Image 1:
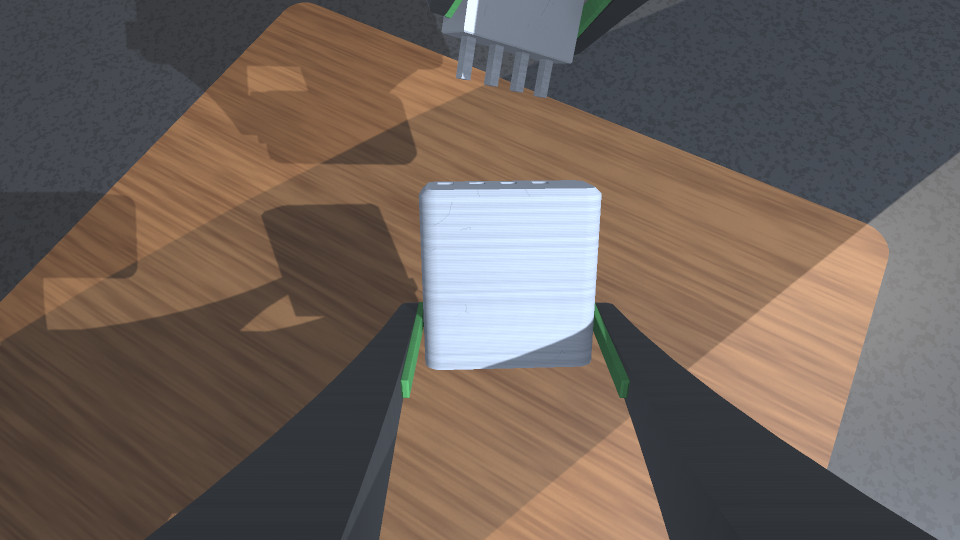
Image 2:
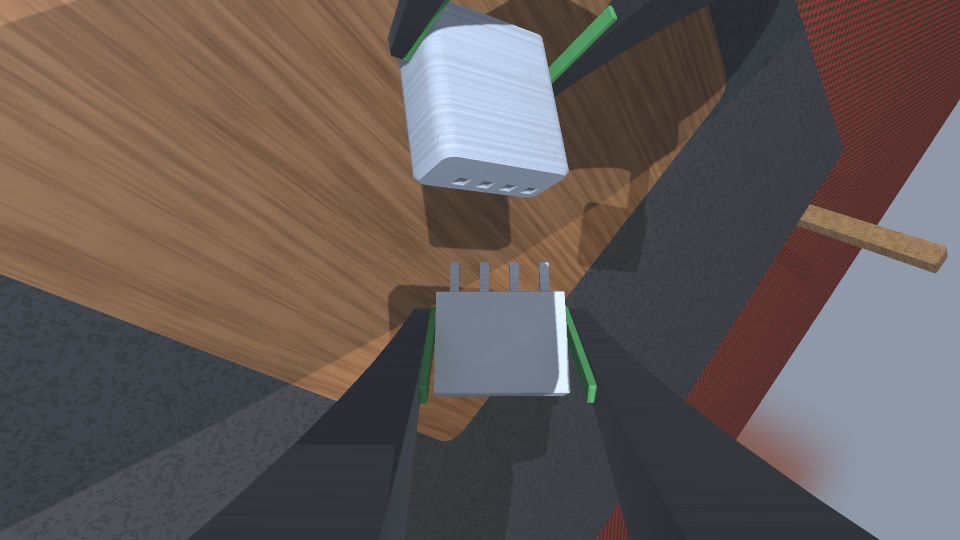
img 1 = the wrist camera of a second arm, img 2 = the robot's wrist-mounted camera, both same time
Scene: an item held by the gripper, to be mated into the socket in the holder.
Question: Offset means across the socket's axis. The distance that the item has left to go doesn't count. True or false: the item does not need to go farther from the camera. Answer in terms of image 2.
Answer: False

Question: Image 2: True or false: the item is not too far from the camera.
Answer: True

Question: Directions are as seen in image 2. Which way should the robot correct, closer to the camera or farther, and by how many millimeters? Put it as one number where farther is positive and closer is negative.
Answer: +0.6 mm

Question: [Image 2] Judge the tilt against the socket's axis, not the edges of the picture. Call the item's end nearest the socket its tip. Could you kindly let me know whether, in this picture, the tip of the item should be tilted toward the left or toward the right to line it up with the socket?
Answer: The tip should be tilted toward the left.

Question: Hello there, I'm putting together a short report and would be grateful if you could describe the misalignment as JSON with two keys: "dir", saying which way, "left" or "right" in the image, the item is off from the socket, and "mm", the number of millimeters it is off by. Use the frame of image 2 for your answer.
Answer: {"dir": "left", "mm": 2.9}

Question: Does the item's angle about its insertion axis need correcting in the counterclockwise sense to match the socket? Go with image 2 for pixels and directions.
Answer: No.

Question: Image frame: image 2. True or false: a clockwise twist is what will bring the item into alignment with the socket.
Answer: True

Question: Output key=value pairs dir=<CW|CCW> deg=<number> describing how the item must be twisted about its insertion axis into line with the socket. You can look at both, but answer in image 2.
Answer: dir=CW deg=33

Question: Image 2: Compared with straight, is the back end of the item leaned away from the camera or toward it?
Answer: Toward the camera

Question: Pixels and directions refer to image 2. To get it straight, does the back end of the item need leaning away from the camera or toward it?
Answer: Away from the camera

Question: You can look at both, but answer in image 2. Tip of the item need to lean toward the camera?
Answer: Yes
